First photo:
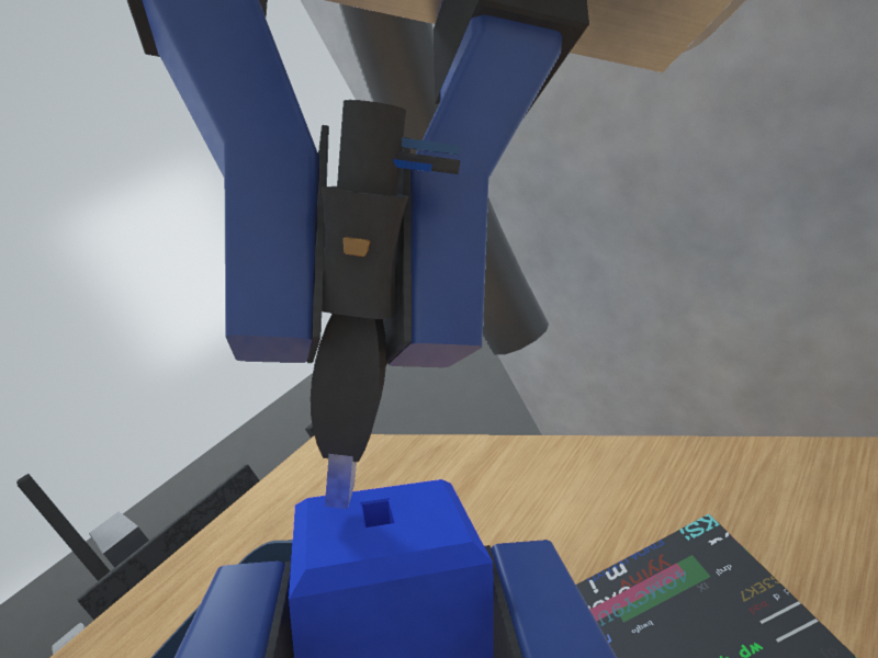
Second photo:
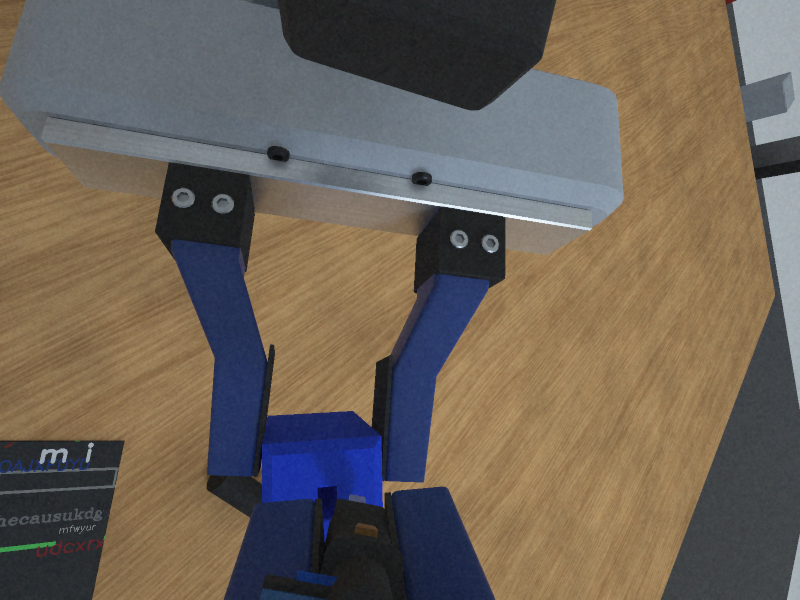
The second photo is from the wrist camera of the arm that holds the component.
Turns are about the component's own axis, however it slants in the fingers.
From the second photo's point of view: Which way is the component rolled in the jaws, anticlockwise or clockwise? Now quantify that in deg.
Clockwise, 14.9°
